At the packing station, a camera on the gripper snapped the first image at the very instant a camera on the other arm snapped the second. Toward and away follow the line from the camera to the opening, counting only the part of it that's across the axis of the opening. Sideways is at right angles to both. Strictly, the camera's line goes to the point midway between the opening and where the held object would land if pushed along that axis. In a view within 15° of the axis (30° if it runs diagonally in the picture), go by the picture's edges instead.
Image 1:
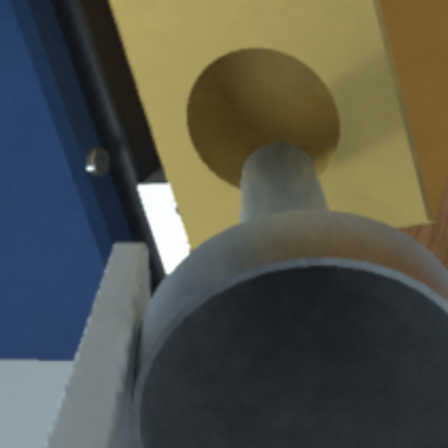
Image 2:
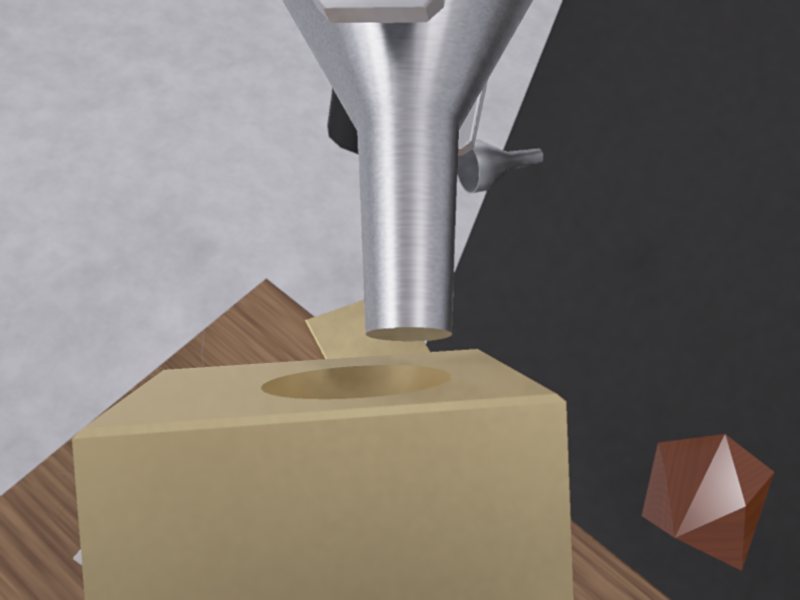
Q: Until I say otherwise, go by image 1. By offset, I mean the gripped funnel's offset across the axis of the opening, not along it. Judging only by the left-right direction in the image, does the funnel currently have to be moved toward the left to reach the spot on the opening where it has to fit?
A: Yes

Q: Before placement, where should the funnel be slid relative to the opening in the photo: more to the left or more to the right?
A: It should be slid more to the left.

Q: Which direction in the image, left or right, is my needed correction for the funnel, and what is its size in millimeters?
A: Left, 5.6 mm

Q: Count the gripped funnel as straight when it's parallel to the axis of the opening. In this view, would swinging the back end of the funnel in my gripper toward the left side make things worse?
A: No

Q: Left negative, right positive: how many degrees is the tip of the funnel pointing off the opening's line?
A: -14°

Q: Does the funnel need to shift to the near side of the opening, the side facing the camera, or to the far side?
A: near
